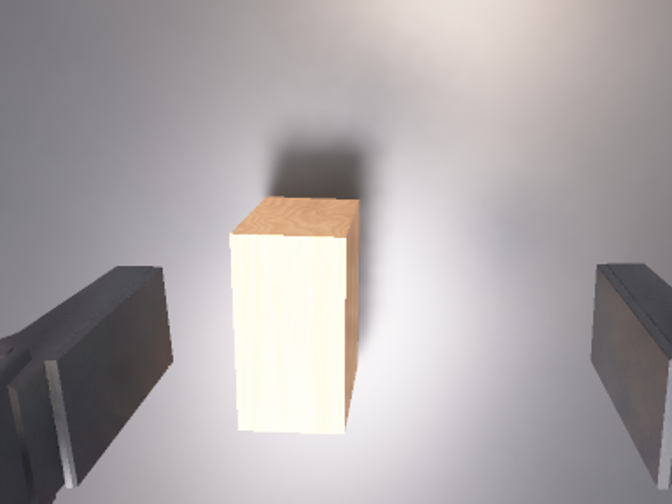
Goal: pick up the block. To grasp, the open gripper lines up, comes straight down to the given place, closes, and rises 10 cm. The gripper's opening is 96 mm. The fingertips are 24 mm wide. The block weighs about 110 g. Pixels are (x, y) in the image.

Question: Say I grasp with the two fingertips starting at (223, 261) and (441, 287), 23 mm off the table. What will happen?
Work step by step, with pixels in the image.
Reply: Way in: clear.
The fingers overlap it by 25 mm from their tips.
Width at the pads: 44 mm
Once gripped, the pads press on it head-on.
Weight: about 110 g
Center of mass: (302, 308), 17 mm horizontally from the middle of where it's gripped
The pads can hold that.
Answer: It's held firmly, and lifts cleanly.
